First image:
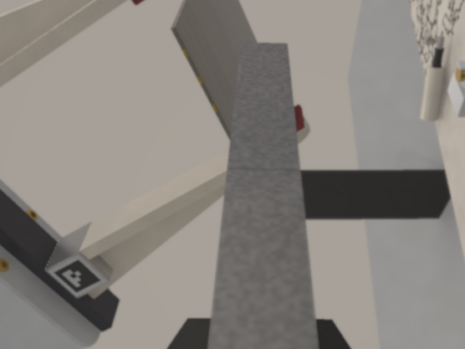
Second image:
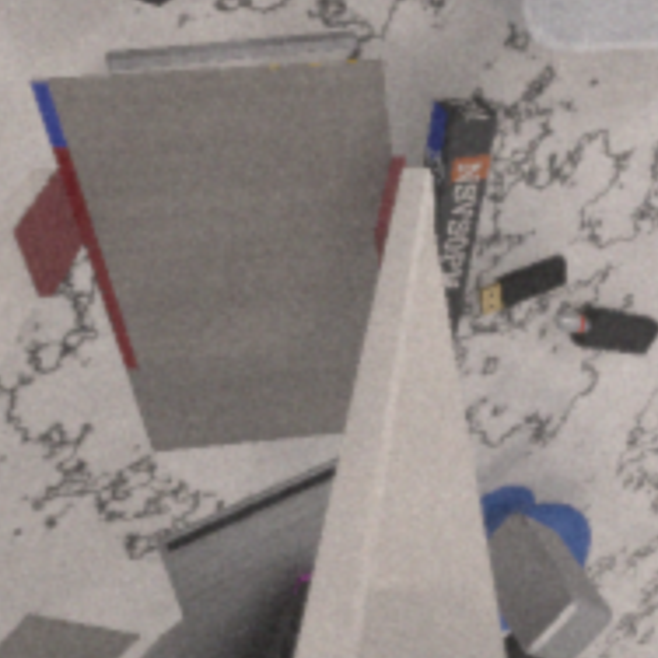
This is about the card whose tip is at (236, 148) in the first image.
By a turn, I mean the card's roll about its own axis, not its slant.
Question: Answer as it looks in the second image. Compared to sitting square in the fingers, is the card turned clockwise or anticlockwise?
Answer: anticlockwise
